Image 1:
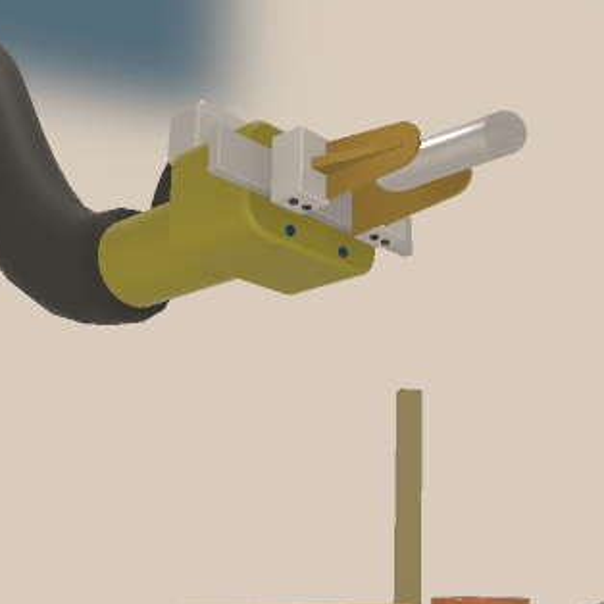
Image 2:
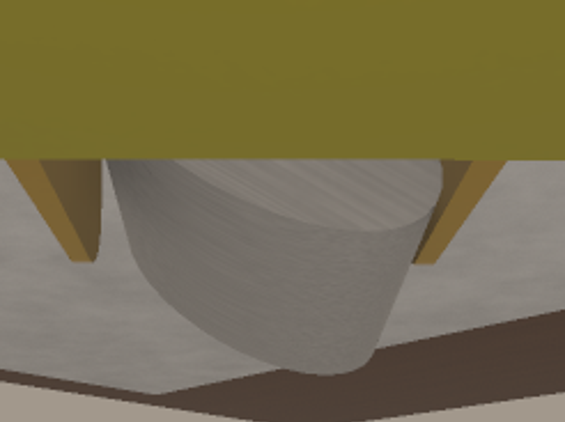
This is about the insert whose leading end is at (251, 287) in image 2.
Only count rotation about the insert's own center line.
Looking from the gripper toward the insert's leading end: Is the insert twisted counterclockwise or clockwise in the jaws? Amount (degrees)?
clockwise, 29.4 deg
